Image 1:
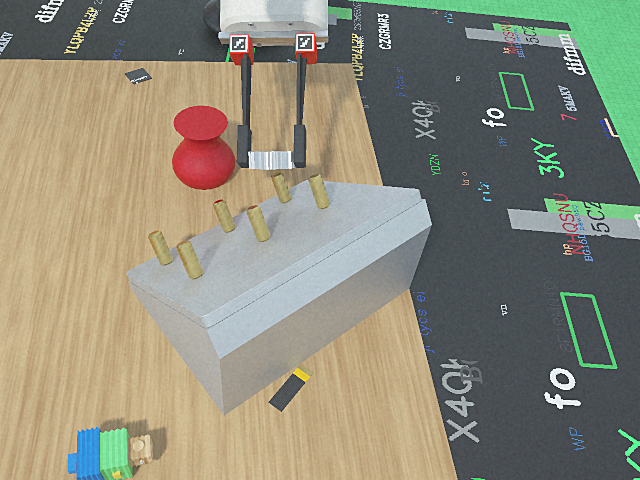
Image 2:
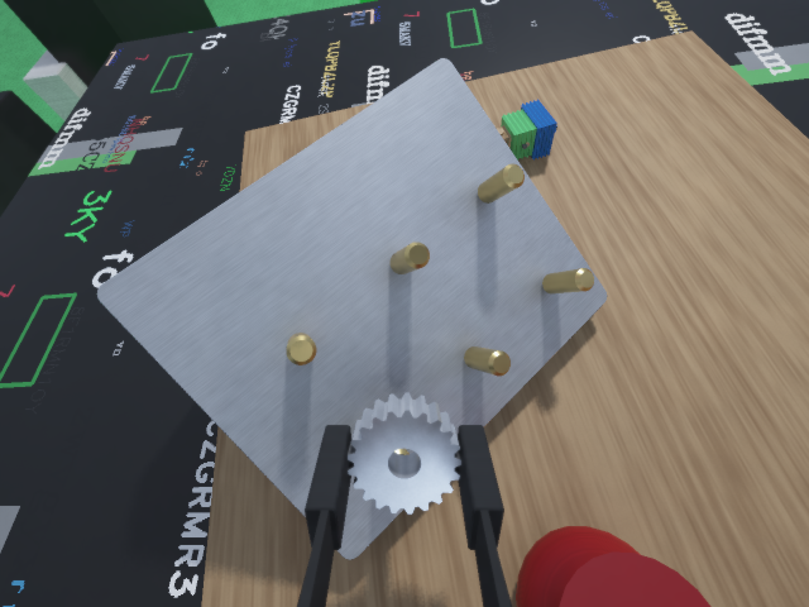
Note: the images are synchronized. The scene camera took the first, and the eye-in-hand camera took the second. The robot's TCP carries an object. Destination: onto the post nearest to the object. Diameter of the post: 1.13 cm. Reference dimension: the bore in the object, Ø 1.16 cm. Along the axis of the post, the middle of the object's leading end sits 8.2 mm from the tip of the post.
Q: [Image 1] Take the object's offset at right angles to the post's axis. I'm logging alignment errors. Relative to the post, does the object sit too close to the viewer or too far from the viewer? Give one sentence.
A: It sits too close to the viewer.

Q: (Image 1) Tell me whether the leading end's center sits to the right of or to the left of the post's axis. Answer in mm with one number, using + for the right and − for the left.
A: -2.1

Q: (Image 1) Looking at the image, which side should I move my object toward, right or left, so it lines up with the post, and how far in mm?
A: Right, 2.1 mm

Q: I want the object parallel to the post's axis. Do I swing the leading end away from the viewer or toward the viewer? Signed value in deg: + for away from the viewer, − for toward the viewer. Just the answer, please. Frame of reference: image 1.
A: 9

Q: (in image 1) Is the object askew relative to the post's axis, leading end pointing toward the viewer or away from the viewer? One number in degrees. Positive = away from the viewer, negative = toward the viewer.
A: -9

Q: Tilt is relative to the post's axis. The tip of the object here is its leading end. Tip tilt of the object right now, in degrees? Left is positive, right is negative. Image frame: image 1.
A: +18°

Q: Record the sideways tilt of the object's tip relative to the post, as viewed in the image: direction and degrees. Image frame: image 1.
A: Left, 18°

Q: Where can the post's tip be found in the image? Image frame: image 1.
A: (276, 173)

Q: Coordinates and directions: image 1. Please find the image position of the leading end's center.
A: (271, 168)

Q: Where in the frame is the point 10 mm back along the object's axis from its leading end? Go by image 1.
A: (271, 156)

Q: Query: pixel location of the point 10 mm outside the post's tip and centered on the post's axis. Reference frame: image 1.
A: (272, 162)

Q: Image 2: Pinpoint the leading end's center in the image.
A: (404, 441)

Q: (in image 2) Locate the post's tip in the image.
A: (399, 464)

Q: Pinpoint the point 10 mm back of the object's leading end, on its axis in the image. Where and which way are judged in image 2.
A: (404, 456)

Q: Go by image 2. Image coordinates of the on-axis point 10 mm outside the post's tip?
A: (406, 474)

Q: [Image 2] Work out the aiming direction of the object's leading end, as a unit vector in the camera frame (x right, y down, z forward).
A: [0.00, -0.19, 0.98]

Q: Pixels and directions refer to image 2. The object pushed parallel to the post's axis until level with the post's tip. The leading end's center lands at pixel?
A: (398, 434)

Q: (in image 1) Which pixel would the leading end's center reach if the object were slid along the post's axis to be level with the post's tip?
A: (275, 176)
